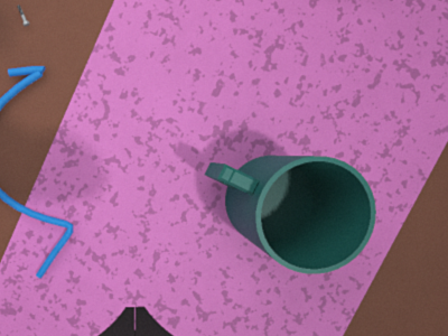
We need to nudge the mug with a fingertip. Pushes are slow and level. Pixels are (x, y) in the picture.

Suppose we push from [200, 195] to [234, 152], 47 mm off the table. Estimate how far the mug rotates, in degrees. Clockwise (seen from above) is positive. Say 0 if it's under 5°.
30
